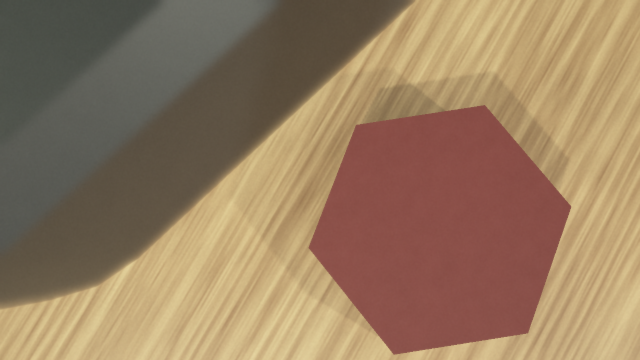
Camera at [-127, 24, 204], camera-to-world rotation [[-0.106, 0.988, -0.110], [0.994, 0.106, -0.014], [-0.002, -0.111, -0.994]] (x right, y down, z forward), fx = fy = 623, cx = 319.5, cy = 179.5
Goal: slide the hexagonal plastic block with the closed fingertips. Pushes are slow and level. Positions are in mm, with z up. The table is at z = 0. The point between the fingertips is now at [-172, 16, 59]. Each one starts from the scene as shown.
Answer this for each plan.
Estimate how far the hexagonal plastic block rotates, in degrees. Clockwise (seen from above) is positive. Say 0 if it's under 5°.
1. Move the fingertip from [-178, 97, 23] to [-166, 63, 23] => -16
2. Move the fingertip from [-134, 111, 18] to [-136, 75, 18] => 0
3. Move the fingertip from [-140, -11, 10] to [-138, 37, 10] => 0
